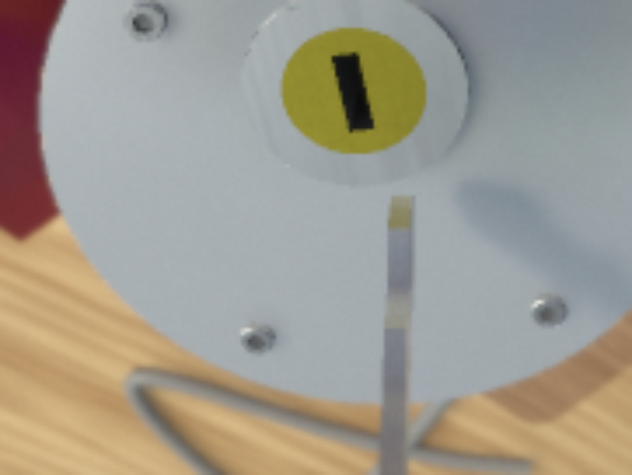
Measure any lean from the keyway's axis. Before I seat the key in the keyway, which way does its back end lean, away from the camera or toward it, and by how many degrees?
Away from the camera, by 14 degrees.
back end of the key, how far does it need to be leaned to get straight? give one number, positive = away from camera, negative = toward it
-14°
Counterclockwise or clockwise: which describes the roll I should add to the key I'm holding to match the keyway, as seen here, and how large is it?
Counterclockwise, 8°.
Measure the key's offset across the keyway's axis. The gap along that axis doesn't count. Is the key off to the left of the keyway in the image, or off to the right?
It's off to the right.
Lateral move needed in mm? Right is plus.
-6.6 mm
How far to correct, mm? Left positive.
6.6 mm
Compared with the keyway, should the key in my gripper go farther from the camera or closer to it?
It should go closer to the camera.
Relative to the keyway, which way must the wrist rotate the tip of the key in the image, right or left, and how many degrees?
Right, 4 degrees
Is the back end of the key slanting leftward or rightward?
It slants rightward.
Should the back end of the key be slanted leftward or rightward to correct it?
It should be slanted leftward.
